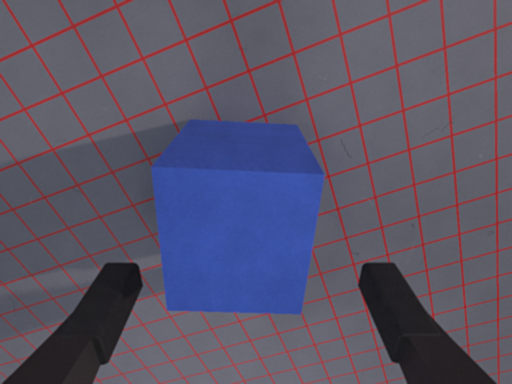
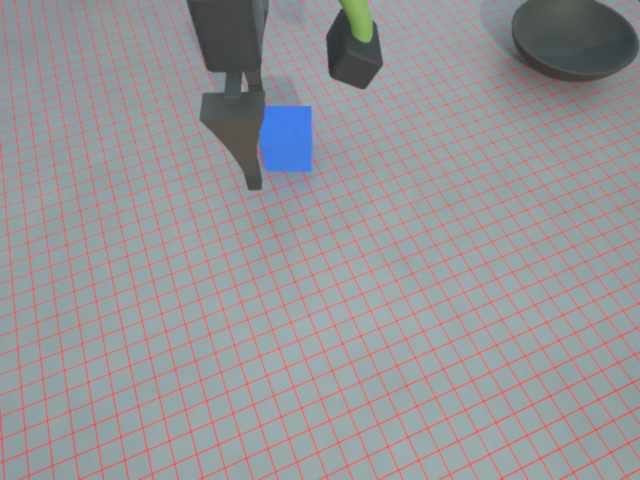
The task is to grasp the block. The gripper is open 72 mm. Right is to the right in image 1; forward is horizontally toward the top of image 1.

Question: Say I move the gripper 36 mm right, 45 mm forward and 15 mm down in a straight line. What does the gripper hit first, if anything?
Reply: The block
